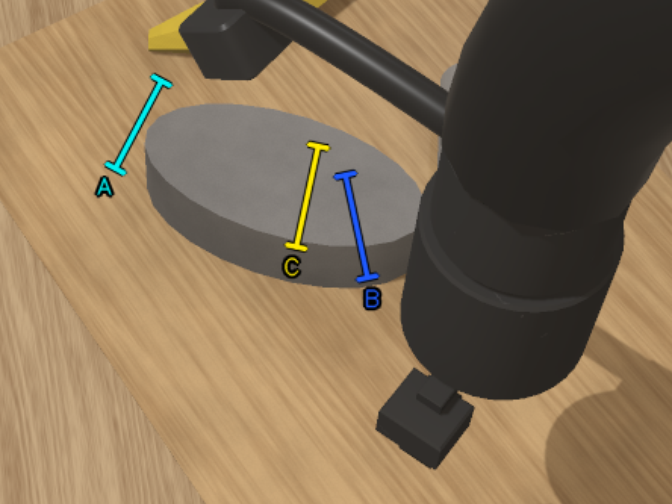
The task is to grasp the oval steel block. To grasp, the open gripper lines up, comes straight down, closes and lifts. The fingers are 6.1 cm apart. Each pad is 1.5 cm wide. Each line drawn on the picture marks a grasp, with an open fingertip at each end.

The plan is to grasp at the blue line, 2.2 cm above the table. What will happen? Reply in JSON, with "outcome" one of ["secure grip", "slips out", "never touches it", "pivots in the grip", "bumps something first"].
{"outcome": "bumps something first"}
